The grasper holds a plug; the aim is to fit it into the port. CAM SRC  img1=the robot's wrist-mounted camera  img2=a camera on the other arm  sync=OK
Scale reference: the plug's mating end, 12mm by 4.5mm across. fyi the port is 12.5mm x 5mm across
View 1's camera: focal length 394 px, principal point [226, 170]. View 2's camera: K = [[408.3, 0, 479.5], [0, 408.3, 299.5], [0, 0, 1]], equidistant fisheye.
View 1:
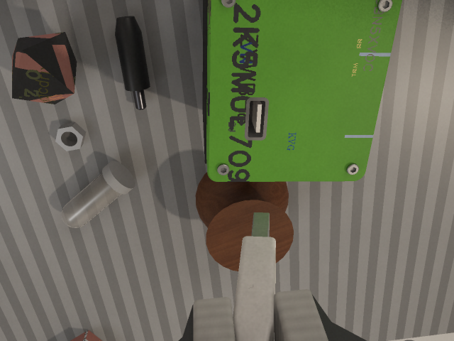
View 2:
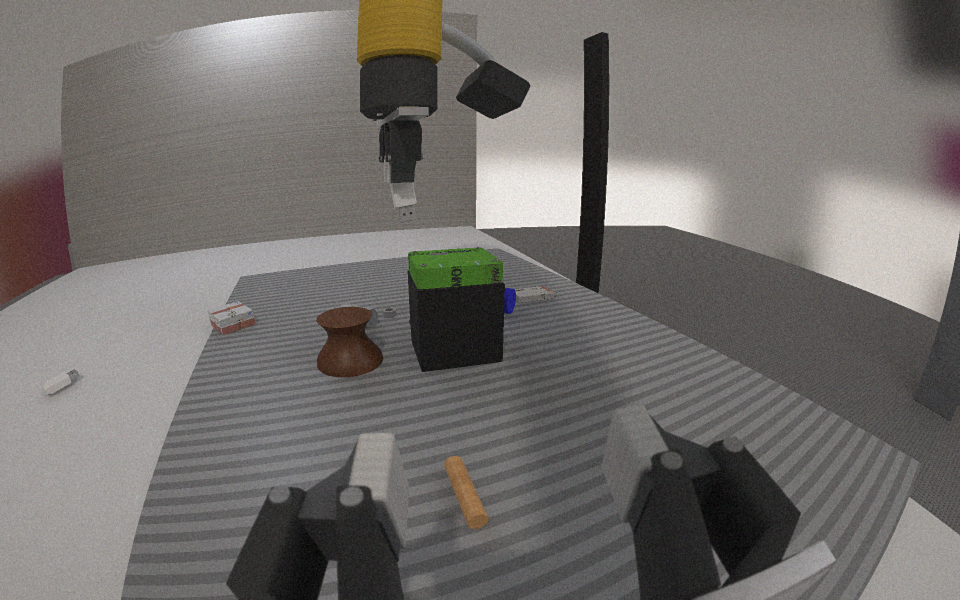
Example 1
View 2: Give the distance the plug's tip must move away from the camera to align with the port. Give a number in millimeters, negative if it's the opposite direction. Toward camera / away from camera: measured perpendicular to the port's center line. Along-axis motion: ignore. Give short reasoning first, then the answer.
View 2: leading end at [408, 221], port at [438, 253]
View 1: leading end at [261, 227], port at [256, 119]
Let g be the gap along the axis, d the offset away from view 2's camera, and s the offset to the right in view 2
s ≈ -23.2 mm
In view 2 it looks 26.1 mm out along the axis: 0.98 g + 0.22 d + 0.01 s = 26.1
In view 1 it looks -10.3 mm across the axis (right is positive): -0.84 d + 0.54 s = -10.3
Solving: g = 27.5 mm, d = -2.7 mm
=> +2.7
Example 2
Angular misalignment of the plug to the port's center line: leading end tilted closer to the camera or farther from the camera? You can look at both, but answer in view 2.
closer
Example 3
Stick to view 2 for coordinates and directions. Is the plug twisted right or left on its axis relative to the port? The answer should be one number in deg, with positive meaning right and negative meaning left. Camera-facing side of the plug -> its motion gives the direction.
+5
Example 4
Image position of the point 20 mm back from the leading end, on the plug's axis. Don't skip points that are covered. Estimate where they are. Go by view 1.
[257, 282]
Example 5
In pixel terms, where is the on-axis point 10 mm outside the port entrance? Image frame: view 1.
[260, 130]
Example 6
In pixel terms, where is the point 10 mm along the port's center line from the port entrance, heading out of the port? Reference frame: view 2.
[438, 241]
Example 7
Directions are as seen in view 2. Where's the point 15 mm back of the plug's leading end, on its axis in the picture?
[404, 202]
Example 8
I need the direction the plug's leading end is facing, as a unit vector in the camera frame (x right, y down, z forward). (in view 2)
[0.18, 0.97, 0.19]
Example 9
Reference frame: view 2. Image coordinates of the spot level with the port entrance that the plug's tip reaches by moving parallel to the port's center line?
[409, 255]
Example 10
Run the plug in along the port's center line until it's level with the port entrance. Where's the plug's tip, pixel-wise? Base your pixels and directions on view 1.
[250, 182]
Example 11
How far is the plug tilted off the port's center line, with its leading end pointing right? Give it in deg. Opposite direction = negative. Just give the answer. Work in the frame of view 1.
+13
